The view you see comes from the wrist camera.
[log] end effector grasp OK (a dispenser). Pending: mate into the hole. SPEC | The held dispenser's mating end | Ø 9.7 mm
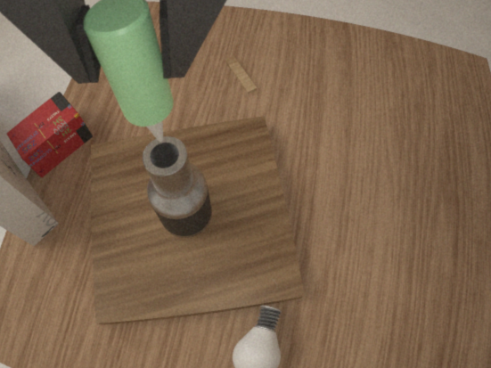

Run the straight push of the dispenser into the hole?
Yes. It's lined up and straight, so slide it straight in.
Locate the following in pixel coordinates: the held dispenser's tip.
x=160, y=139
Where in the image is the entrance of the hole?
x=164, y=155
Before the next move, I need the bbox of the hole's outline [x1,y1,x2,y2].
[149, 142, 179, 168]
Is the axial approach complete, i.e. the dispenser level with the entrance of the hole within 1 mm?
no
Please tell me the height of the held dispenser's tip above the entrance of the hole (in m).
0.0107
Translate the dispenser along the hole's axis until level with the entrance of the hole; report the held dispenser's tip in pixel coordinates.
x=165, y=153
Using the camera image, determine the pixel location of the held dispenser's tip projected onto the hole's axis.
x=159, y=141
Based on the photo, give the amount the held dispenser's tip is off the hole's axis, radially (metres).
0.0010
